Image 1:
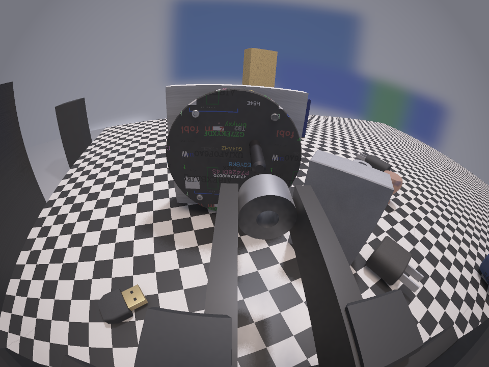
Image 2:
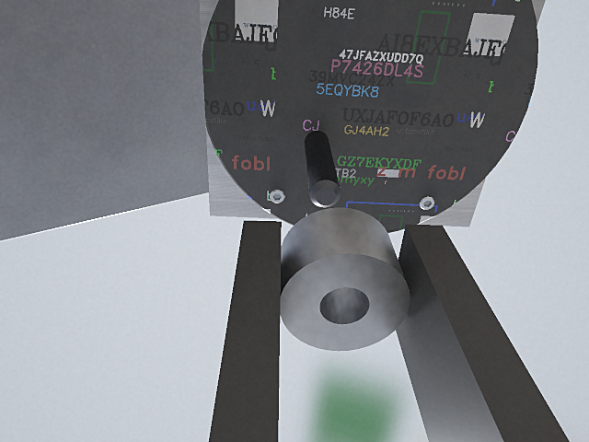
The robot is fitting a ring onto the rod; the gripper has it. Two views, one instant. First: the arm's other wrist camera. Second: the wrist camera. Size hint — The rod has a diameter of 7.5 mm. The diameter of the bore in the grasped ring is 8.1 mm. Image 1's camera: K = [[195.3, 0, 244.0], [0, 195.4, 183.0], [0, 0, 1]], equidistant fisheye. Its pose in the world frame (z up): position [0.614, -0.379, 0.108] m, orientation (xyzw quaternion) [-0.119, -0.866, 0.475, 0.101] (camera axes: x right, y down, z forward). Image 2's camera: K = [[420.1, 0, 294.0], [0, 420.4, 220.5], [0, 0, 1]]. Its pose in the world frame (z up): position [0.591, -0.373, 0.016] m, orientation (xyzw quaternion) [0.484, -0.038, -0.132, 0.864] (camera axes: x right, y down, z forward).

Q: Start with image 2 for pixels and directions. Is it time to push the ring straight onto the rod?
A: Yes. It's lined up and straight, so push it straight on.
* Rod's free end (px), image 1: (259, 169)
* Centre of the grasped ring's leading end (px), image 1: (263, 196)
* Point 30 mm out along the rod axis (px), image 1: (265, 206)
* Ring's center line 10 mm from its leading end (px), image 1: (266, 212)
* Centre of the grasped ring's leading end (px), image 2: (335, 254)
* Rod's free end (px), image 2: (325, 196)
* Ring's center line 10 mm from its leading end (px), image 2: (341, 290)
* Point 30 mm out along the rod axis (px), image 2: (339, 279)
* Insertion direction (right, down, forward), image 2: [-0.02, -0.53, 0.85]
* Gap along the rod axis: 23 mm
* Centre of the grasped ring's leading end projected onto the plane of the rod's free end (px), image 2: (325, 195)
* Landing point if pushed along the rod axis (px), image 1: (259, 169)

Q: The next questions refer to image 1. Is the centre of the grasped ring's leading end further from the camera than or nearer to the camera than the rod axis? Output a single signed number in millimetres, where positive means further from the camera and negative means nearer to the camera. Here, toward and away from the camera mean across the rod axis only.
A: 0
